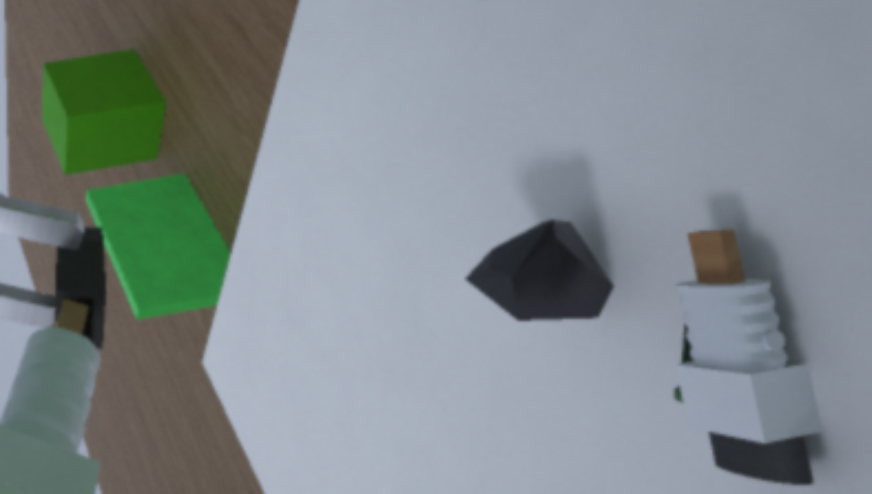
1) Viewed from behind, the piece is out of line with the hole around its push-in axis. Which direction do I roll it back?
Counterclockwise

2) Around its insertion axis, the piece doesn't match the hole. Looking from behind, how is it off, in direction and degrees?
Clockwise by 14°

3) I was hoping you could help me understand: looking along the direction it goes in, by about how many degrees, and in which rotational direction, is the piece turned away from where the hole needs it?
14° clockwise

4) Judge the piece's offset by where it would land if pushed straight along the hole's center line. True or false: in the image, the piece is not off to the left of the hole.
False

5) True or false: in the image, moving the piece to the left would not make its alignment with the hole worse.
False

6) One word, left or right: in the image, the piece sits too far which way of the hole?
left

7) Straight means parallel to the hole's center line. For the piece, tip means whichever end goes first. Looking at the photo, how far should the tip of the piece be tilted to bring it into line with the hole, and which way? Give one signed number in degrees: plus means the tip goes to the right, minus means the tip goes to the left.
-10°
